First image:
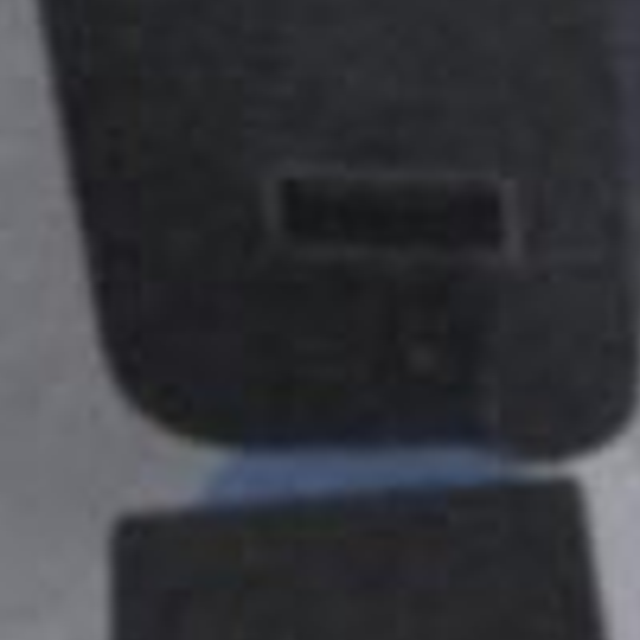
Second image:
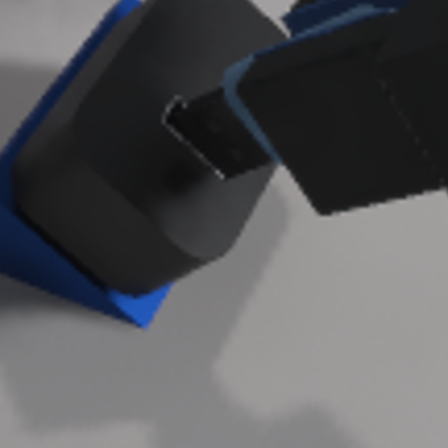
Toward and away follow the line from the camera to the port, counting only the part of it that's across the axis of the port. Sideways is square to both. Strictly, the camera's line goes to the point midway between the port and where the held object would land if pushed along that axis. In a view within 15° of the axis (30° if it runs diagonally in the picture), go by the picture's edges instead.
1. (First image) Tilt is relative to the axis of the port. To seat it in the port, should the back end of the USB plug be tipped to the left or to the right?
left
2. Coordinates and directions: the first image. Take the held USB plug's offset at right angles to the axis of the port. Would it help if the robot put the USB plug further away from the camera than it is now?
No
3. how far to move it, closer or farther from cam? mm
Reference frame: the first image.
closer, 3.0 mm
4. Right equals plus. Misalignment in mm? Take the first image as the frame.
0.8 mm
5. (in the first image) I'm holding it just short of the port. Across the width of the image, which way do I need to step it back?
To the left.
